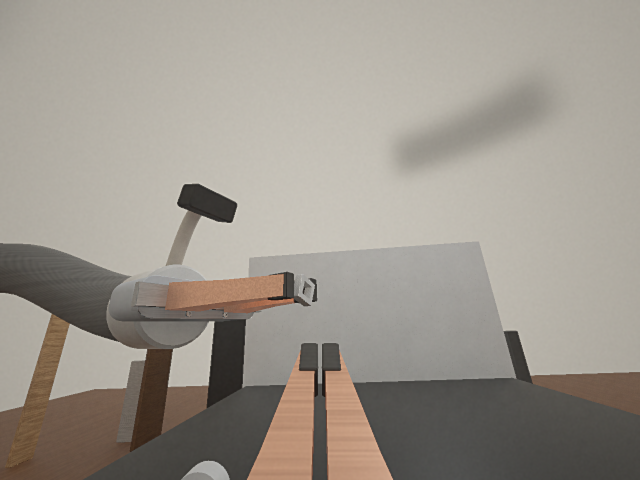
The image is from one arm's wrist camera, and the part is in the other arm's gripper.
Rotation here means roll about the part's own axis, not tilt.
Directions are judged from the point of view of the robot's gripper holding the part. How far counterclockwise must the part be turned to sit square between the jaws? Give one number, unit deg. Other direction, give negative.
-21
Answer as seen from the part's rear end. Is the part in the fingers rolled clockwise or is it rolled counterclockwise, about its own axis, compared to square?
counterclockwise
